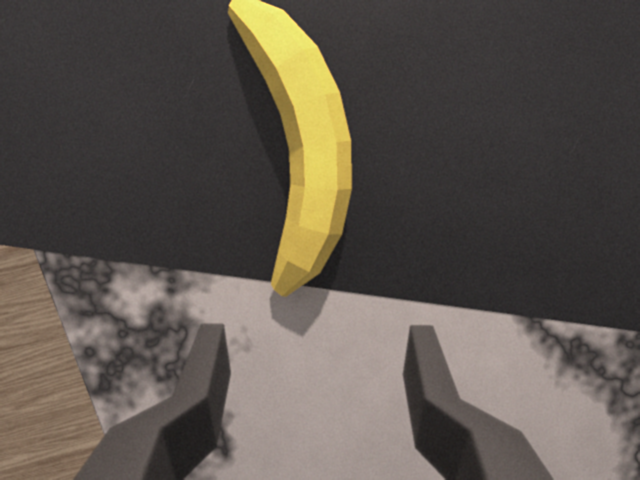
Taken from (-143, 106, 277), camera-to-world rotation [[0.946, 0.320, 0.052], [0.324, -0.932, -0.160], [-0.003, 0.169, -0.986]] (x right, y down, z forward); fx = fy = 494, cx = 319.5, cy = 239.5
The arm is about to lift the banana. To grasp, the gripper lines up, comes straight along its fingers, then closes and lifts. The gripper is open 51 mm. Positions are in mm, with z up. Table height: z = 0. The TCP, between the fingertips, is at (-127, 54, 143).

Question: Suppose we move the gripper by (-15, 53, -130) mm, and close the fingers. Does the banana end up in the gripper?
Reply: Yes.

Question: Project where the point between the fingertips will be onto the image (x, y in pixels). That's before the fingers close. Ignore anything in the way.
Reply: (323, 156)
